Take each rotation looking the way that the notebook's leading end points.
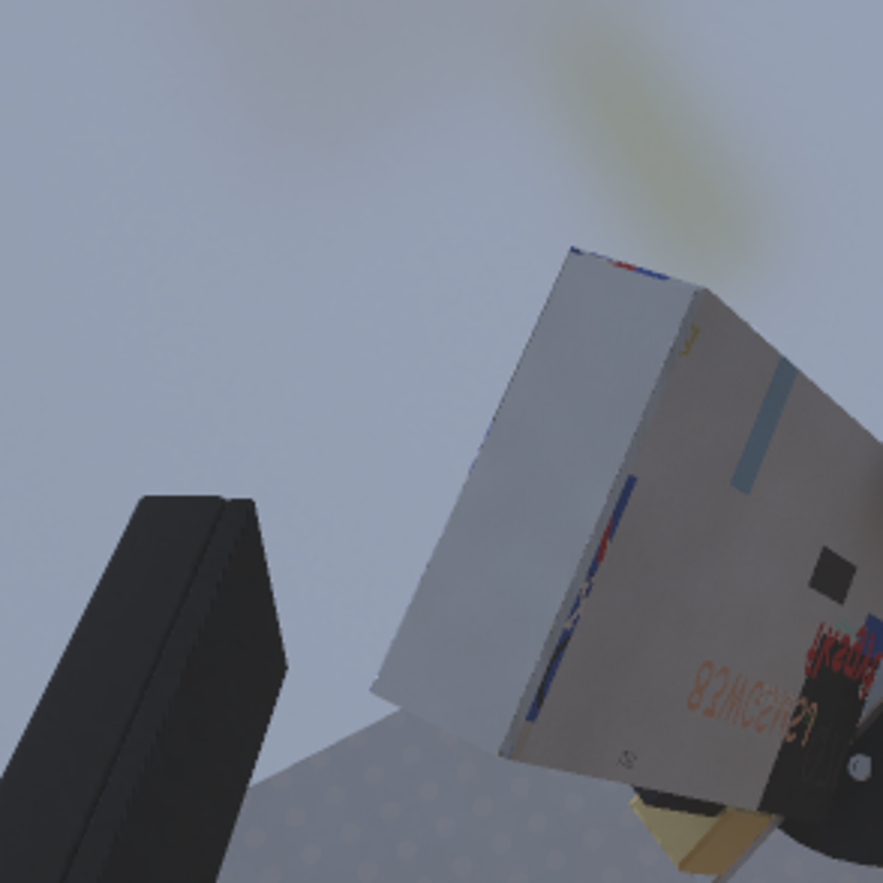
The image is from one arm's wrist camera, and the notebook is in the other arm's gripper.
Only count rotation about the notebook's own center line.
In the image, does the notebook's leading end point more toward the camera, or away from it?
toward
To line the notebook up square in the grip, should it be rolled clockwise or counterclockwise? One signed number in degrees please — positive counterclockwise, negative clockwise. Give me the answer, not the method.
24
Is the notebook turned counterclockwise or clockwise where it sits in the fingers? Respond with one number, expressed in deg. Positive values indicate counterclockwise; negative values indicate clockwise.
-24
